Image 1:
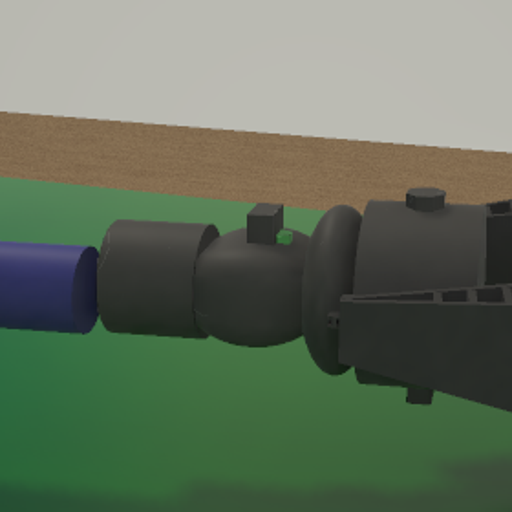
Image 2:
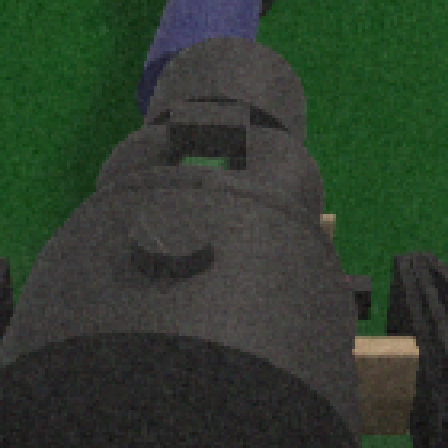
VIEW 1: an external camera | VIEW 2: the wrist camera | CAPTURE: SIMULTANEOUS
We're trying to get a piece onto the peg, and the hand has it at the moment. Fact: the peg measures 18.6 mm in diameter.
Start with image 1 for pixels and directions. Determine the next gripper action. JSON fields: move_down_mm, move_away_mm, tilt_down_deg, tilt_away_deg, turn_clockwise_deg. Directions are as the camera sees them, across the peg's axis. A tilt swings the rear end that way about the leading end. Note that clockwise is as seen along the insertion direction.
{"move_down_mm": 3.4, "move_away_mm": -5.8, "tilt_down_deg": 0, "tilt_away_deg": 0, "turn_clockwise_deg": 0}
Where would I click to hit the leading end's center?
(115, 275)
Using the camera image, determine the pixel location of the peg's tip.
(88, 290)
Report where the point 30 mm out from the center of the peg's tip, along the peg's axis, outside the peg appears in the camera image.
(226, 299)
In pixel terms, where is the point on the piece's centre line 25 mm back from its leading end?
(228, 282)
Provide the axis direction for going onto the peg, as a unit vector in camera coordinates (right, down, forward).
[-0.98, -0.05, 0.18]
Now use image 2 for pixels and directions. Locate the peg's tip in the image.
(191, 99)
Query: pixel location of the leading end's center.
(229, 104)
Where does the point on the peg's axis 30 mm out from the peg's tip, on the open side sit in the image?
(166, 198)
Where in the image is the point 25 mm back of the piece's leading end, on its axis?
(215, 187)
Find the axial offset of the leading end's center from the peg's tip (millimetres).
3.7
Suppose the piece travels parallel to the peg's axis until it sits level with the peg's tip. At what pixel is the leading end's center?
(231, 93)
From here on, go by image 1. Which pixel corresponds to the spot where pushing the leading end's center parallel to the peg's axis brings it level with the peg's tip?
(99, 274)
